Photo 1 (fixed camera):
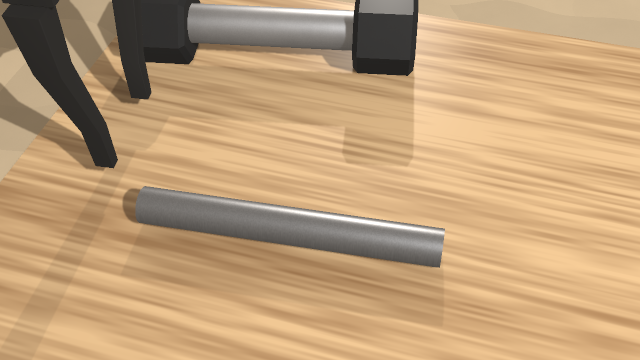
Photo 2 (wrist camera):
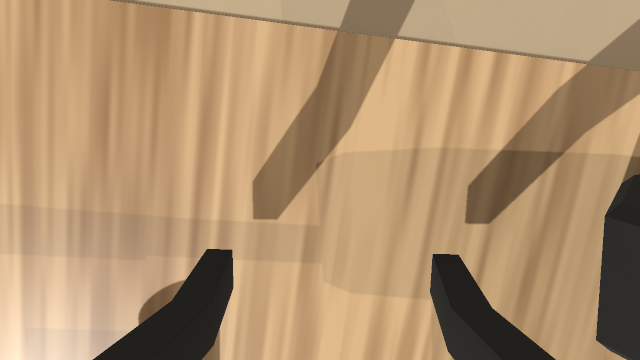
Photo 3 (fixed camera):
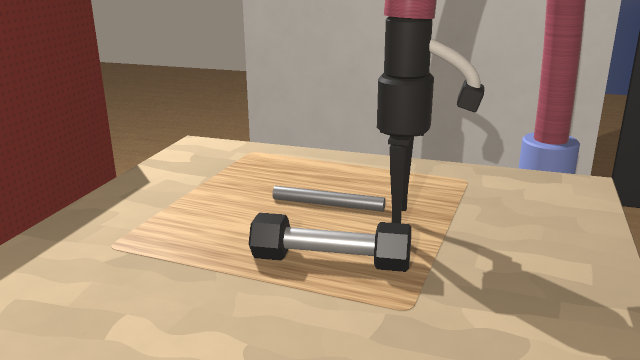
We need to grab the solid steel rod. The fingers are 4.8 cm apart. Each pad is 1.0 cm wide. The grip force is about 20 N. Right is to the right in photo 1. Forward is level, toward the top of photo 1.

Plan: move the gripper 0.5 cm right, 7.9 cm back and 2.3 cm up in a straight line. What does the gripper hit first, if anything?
Nothing
